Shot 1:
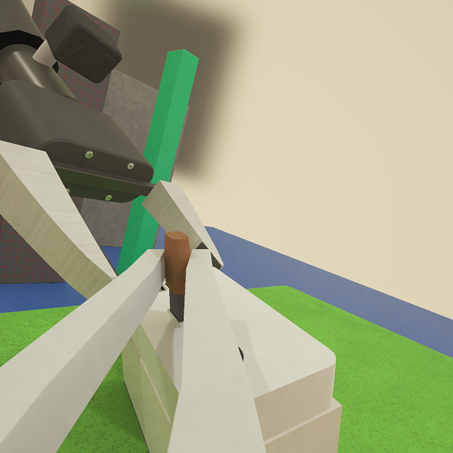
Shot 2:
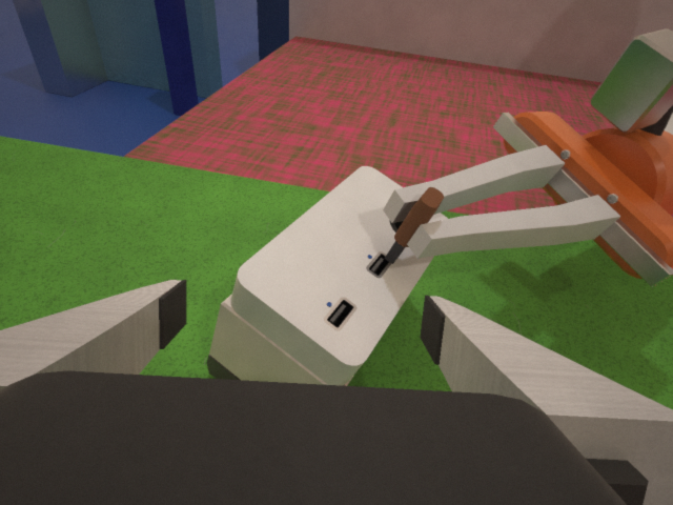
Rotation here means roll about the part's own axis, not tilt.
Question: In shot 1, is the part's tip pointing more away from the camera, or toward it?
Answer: away

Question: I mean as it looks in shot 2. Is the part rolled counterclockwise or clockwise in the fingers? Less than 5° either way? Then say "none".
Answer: counterclockwise

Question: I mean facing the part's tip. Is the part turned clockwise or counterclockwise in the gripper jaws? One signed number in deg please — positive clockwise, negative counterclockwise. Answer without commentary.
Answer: +29

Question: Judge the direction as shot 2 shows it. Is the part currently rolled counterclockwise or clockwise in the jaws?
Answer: counterclockwise
